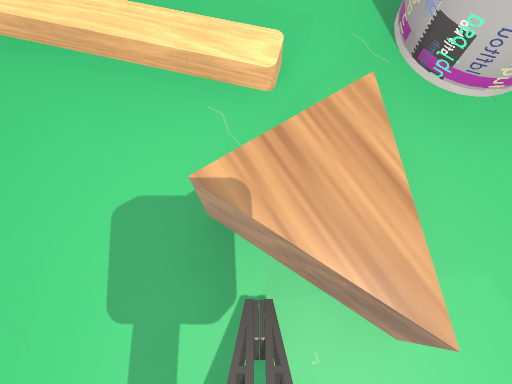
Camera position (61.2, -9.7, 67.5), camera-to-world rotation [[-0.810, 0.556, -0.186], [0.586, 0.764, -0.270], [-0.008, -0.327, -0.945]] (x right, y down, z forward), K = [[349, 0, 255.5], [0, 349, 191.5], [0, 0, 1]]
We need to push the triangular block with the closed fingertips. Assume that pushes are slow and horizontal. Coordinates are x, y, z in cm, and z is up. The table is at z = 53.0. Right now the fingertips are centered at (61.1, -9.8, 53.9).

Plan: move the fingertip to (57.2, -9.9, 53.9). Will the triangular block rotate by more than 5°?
Yes.
